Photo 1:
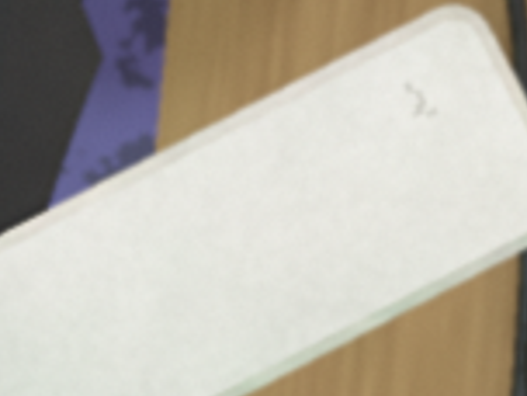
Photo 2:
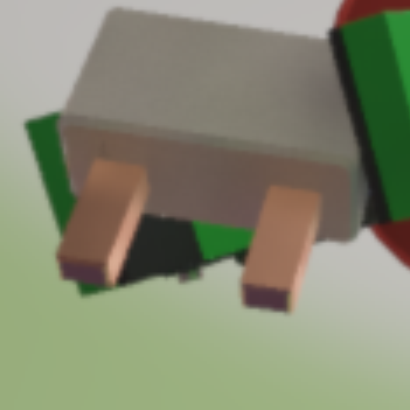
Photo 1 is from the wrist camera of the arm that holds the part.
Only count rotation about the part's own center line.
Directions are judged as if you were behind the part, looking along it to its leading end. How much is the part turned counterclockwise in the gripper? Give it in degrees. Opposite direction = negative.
+27

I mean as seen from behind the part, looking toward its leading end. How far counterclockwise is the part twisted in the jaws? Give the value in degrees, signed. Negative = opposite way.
+27
